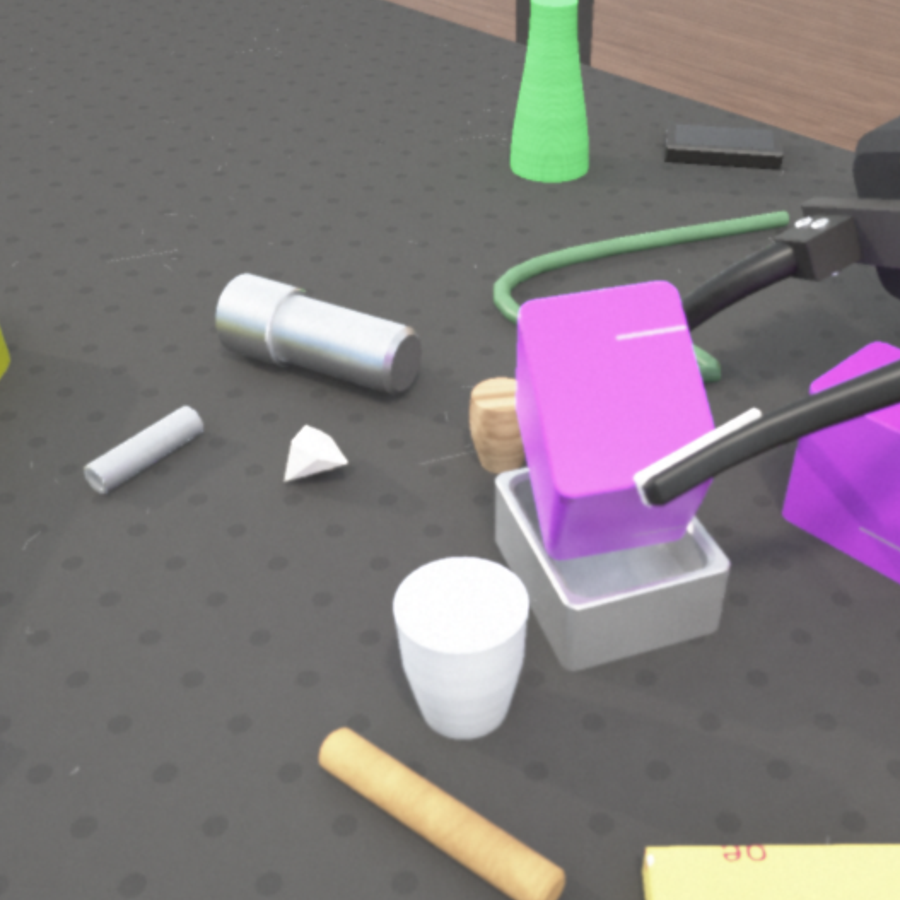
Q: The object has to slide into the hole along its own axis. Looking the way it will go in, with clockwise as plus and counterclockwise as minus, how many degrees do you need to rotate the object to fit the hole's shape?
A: -9.2°

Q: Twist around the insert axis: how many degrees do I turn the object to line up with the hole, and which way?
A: 9.2°, counterclockwise

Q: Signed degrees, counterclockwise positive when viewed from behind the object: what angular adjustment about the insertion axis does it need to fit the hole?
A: +9.2

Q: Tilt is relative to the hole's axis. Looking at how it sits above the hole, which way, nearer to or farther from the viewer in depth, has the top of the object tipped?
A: Toward the viewer

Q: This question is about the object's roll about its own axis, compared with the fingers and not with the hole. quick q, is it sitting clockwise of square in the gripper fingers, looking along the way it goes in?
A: yes

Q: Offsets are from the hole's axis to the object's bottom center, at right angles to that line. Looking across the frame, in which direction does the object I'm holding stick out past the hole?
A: To the left.

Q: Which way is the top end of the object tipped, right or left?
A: It's tipped right.

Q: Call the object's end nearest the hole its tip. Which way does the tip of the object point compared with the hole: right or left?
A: Left

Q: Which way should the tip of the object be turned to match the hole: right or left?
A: Right

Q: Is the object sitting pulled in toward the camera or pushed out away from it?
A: Pushed out away from the camera, 4 mm.

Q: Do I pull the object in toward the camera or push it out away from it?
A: Pull it in toward the camera, 4 mm.

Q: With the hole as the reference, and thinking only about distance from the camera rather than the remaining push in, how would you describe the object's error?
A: Further from the camera than the target
